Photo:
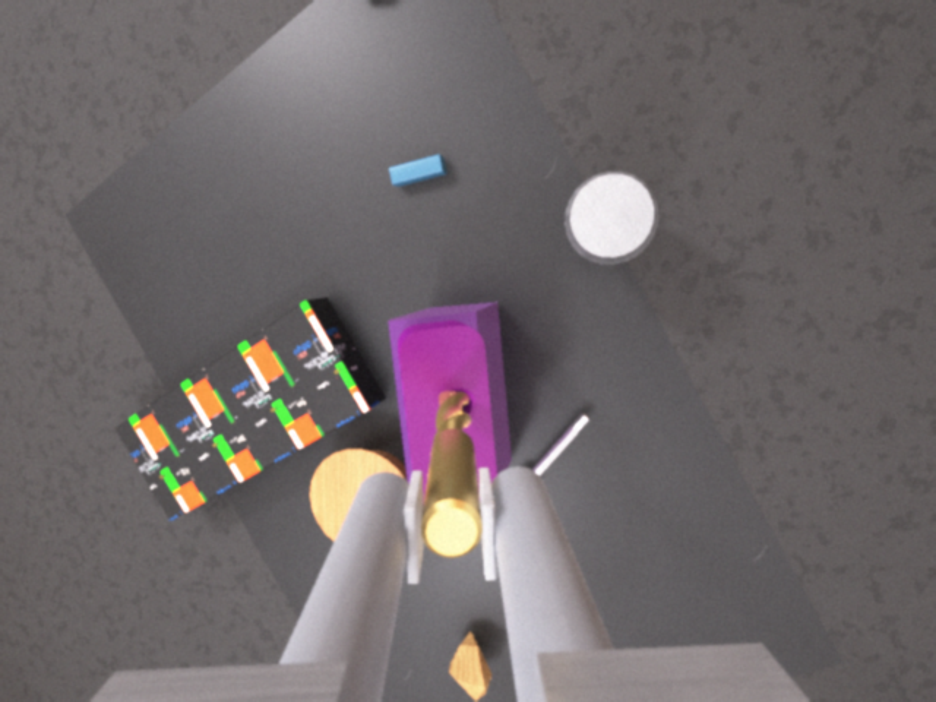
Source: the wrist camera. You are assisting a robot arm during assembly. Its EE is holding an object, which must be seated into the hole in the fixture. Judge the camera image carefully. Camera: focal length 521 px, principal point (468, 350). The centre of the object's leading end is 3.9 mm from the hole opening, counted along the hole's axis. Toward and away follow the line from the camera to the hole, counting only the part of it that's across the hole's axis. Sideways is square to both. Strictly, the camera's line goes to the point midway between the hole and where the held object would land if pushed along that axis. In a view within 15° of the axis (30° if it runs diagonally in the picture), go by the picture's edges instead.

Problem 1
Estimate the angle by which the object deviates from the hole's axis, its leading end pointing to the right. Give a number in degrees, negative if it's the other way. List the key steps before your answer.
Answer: Leading end at (454, 398)
50 mm back along its center line: (453, 435)
If it were straight, that would be at (474, 432)
The difference has a component of 19.8 px to the left
At about 3.14 px/mm, that's 19.8 / 3.14 = 6.3 mm
Its tail end leans asin(6.3 / 50) = 7° that way, so its leading end points to the right
So: +7
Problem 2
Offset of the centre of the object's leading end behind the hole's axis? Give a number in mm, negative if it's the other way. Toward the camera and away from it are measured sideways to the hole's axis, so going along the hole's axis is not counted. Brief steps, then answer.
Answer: Leading end at (454, 398), hole at (458, 406)
Gap along the axis ≈ 3.9 mm
Pushed straight in, it lands at (452, 396)
Its miss has a component of 11.5 px toward the viewer
Scale that way ≈ 2.29 px/mm
Offset = 11.5 / 2.29 = 5.0 mm
So: -5.0
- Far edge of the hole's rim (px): (465, 418)
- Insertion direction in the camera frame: [-0.16, -0.13, 0.98]
